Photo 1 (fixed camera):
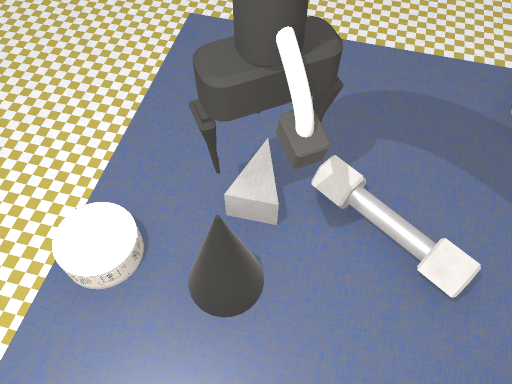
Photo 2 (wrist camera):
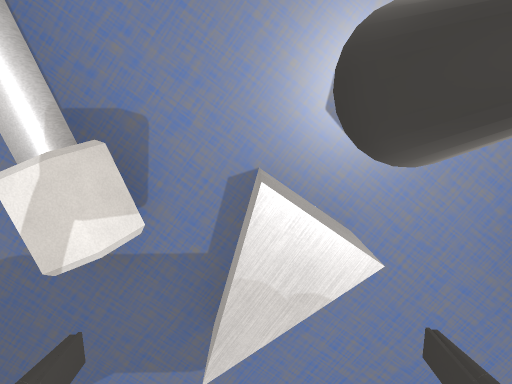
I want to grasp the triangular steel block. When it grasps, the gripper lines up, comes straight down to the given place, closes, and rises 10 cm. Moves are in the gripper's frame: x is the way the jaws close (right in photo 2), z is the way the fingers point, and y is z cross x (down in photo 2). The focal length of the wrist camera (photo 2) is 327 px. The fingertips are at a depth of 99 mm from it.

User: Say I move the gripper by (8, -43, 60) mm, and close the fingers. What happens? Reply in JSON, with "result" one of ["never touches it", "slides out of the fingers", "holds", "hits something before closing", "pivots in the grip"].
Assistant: {"result": "slides out of the fingers"}
